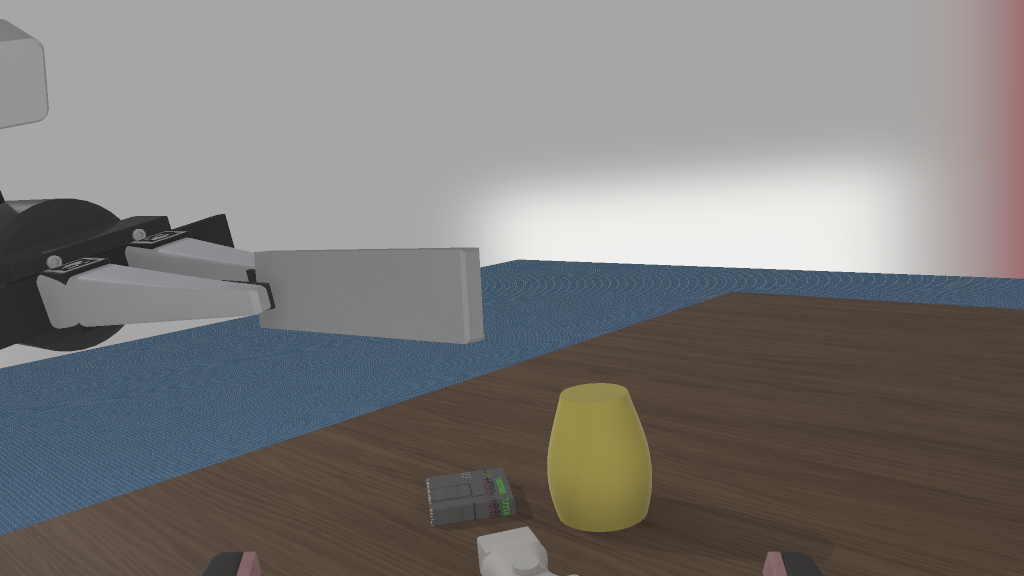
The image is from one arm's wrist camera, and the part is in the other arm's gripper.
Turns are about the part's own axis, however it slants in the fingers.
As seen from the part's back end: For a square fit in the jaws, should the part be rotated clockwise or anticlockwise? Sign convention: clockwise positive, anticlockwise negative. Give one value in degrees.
14
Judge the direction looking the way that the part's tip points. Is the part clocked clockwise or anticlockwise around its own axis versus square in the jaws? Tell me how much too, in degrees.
Anticlockwise, 14 degrees
